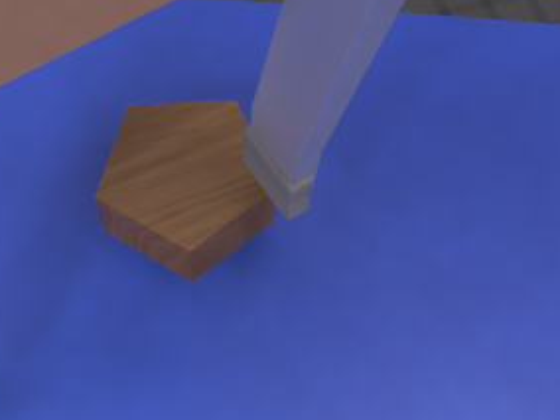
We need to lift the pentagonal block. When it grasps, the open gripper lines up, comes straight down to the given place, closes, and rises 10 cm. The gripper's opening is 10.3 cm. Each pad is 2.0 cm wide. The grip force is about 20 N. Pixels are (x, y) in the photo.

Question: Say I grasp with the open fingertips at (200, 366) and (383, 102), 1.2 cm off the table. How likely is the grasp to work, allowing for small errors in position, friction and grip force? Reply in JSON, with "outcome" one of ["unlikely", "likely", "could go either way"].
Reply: {"outcome": "unlikely"}
